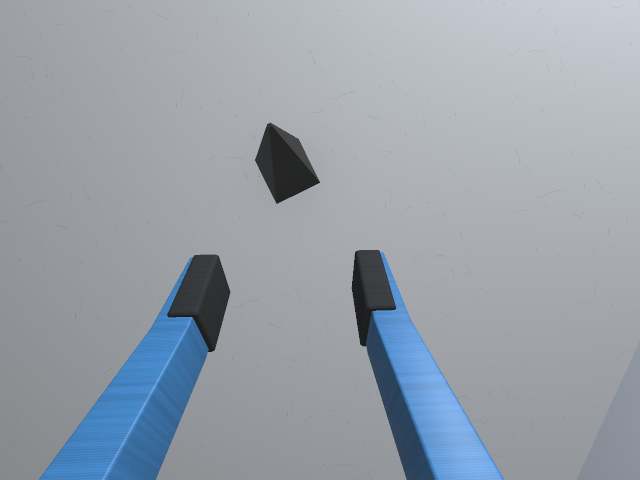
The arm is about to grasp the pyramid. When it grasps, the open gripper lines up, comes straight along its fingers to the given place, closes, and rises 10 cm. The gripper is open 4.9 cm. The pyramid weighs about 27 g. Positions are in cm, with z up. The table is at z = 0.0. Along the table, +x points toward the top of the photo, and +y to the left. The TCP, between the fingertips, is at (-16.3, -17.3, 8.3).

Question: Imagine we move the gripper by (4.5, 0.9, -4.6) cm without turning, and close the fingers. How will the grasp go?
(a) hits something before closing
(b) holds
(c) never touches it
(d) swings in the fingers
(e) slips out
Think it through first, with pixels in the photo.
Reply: Open fingertips: (235, 182) and (325, 180)
Their height above the table: 3.7 cm
Way in: clear.
The fingers overlap it by 0.3 cm from their tips.
They meet a corner or a slope.
That's too steep for friction to hold.
Answer: e

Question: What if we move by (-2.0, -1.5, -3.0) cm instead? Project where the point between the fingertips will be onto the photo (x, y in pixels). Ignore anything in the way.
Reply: (325, 306)

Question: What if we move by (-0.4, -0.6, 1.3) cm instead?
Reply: (304, 288)

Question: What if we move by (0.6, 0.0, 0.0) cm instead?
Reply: (289, 255)

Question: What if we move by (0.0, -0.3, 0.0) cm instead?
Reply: (298, 272)

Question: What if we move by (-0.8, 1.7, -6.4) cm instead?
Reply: (271, 273)

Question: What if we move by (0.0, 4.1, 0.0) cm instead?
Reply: (182, 272)

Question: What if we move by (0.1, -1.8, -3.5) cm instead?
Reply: (331, 262)

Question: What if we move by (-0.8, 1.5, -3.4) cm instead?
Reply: (265, 280)
